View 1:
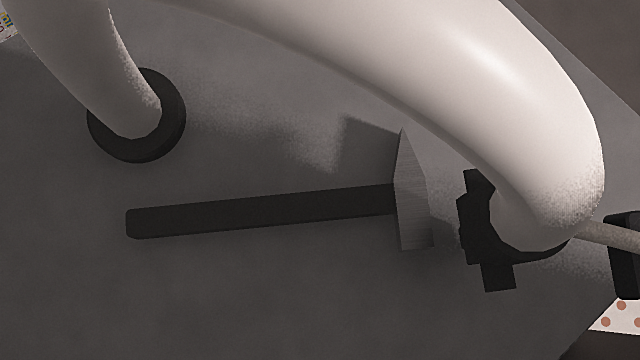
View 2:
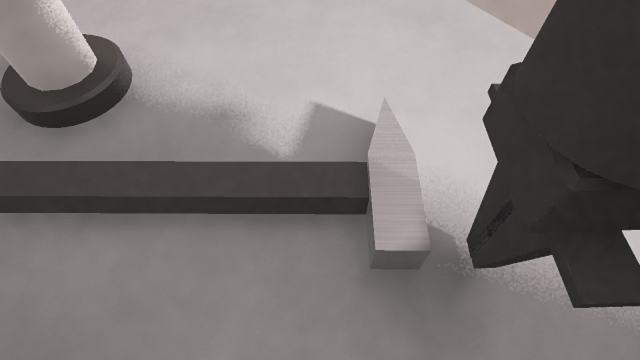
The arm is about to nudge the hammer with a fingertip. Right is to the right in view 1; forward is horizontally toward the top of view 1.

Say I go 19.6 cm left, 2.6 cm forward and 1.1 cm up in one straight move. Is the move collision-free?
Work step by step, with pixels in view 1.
Path of the gripper's tip: (466, 238) to (251, 208)
Height above the table: 0.8 cm to 2.0 cm
After 2.8 cm, a finger hits the hammer at (430, 218).
Answer: No
